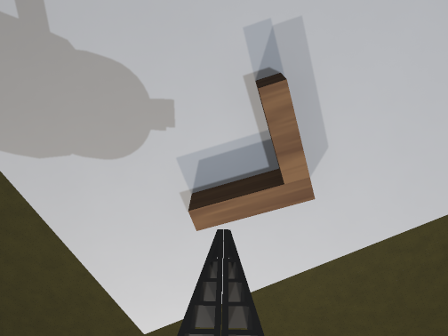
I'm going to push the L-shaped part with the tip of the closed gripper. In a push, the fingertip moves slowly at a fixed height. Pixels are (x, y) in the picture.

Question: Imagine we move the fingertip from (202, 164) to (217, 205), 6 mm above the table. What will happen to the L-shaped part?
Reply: It slides, and turns counterclockwise by about 15° (seen from above).
